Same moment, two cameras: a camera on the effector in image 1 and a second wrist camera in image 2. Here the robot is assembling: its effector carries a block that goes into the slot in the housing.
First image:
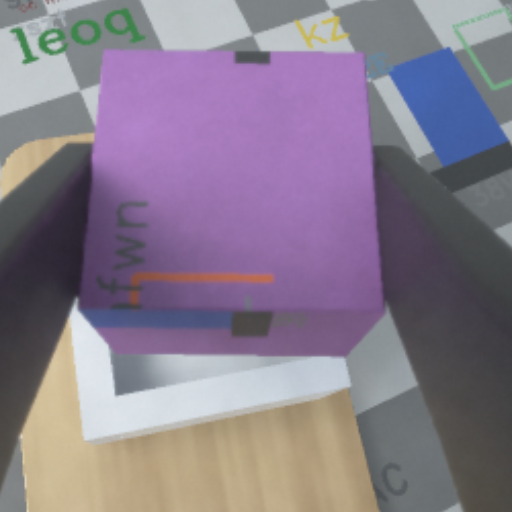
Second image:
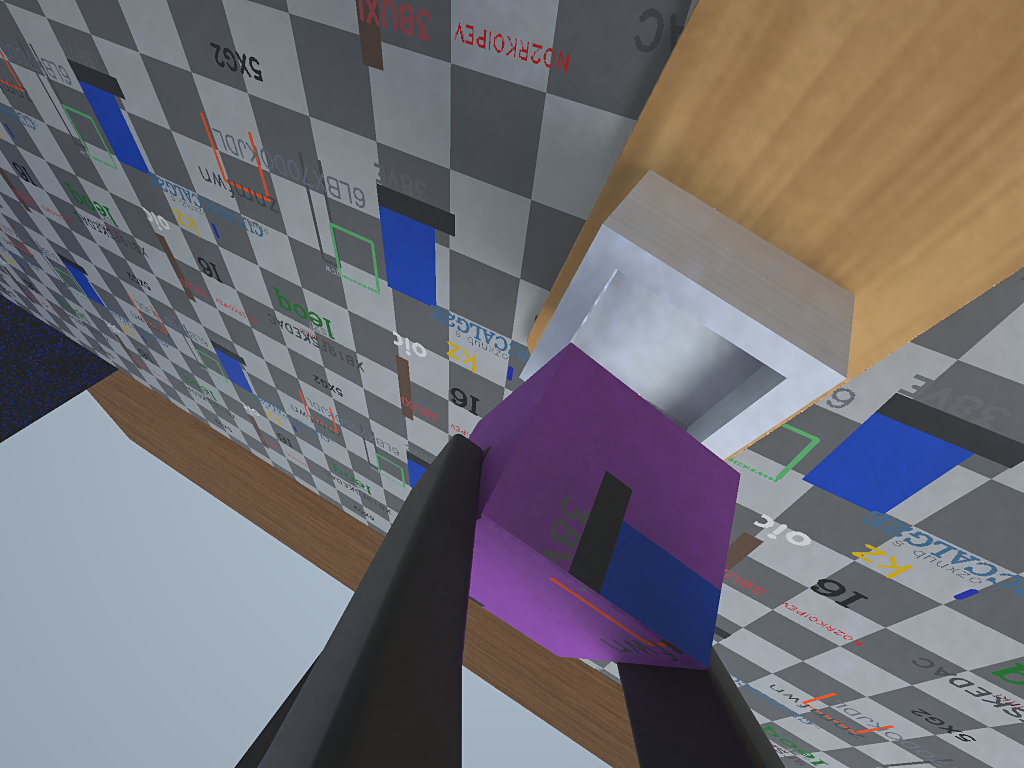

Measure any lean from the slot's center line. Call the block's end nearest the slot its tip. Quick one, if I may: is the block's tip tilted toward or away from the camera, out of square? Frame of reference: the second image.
Toward

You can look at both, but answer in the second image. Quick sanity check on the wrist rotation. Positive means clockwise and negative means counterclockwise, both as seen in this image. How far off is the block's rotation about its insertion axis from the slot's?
12°

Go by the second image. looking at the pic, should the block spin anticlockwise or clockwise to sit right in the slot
anticlockwise

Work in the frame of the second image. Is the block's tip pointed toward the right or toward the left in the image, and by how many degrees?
Toward the left, 5°

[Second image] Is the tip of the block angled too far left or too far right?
Too far left

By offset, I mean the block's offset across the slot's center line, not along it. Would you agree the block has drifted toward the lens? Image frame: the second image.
Yes

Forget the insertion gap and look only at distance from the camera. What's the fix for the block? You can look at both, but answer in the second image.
Move it away from the camera.

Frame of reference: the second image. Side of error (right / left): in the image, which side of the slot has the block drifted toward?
Left

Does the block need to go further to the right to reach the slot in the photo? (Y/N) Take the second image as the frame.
Y
